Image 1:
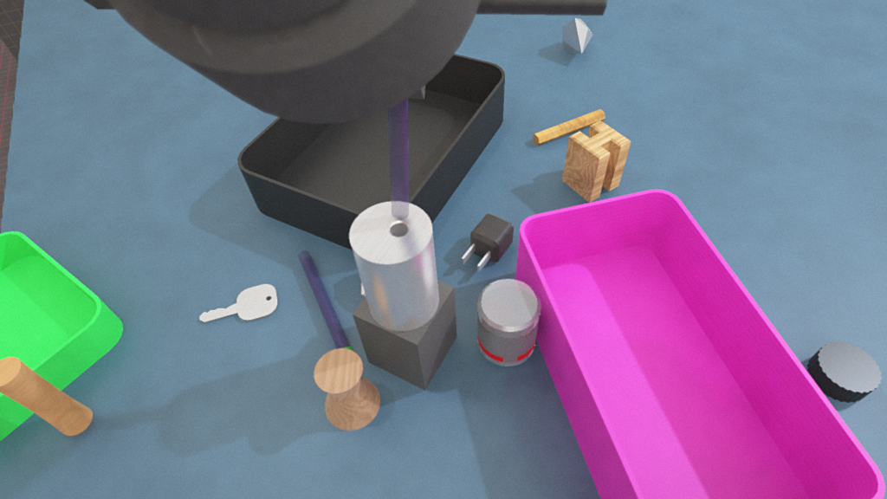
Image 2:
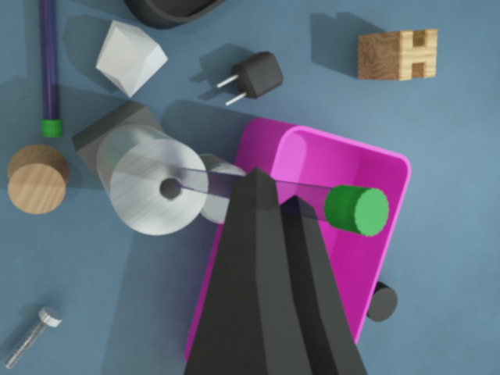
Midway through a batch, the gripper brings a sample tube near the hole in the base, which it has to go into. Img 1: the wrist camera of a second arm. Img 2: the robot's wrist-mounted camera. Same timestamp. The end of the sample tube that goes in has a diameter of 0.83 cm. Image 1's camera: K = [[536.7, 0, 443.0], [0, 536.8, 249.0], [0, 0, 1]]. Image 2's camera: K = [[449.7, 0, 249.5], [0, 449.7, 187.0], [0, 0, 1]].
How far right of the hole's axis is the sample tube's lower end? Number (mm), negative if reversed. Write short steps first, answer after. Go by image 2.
Leading end at [181, 177], hole at [170, 188]
Gap along the axis ≈ 3.1 mm
Pushed straight in, it lands at [179, 176]
Its miss has a component of 9.2 px right
Scale that way ≈ 2.42 px/mm
Offset = 9.2 / 2.42 = 3.8 mm
So: 3.8
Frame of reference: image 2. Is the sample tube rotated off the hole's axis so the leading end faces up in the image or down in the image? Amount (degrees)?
Down, 7°
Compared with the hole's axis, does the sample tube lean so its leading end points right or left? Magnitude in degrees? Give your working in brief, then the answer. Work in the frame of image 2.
Leading end at [181, 177]
50 mm back along its center line: [247, 189]
If it were straight, that would be at [224, 212]
The difference has a component of 24.8 px right
At about 3.07 px/mm, that's 24.8 / 3.07 = 8.1 mm
Its tail end leans asin(8.1 / 50) = 9° that way, so its leading end points left
So: Left, 9°
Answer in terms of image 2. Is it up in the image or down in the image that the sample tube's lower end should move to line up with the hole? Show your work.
Leading end at [181, 177], hole at [170, 188]
Gap along the axis ≈ 3.1 mm
Pushed straight in, it lands at [179, 176]
Its miss has a component of 12.0 px up in the image
Scale that way ≈ 2.39 px/mm
Offset = 12.0 / 2.39 = 5.0 mm
So: Down
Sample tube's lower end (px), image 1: [400, 214]
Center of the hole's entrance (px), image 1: [398, 228]
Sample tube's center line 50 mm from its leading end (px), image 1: [398, 119]
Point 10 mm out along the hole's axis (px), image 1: [396, 214]
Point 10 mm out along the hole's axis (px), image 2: [177, 194]
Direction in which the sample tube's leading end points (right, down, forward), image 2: [-0.53, -0.09, 0.84]
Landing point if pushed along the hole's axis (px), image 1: [401, 219]
